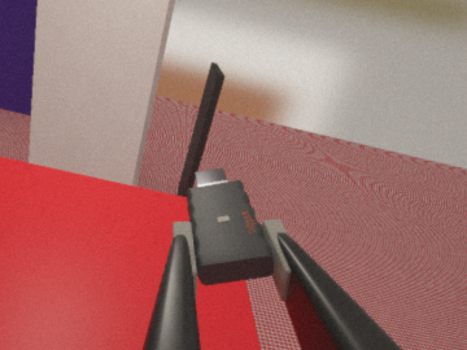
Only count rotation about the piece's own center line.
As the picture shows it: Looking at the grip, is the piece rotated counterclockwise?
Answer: Yes
